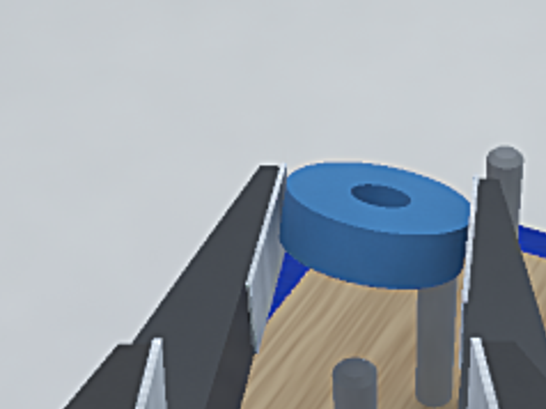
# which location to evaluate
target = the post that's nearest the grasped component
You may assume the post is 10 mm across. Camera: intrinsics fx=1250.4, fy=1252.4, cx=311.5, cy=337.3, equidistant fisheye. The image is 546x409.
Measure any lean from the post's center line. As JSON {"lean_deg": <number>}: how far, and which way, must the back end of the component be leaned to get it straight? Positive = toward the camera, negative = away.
{"lean_deg": 16}

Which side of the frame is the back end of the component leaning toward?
Right

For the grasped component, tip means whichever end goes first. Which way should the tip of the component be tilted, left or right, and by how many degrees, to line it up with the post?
Right, 11 degrees

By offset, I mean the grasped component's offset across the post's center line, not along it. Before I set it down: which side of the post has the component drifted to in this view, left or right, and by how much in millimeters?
Right, 4.1 millimeters

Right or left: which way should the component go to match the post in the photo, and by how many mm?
Left, 4.1 mm

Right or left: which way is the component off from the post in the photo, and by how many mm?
Right, 4.1 mm
